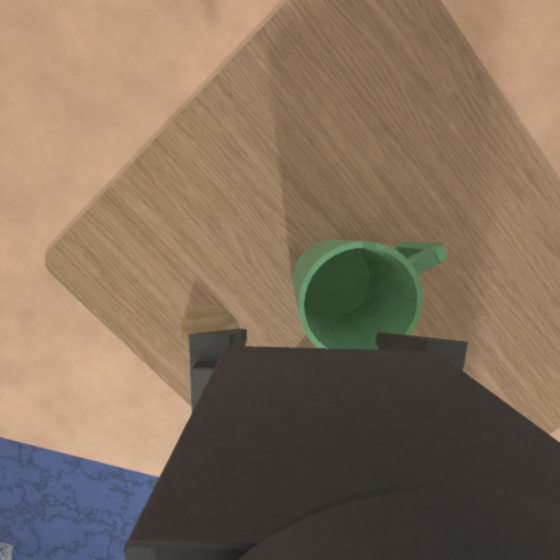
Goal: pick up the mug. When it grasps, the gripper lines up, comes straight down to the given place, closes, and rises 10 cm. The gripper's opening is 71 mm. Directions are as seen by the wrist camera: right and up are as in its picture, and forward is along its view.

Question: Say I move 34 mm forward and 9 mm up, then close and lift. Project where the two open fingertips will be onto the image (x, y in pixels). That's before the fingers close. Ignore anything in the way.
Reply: (254, 311) and (357, 314)

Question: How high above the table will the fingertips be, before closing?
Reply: 65 mm

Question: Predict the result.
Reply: It's held firmly, and lifts cleanly.
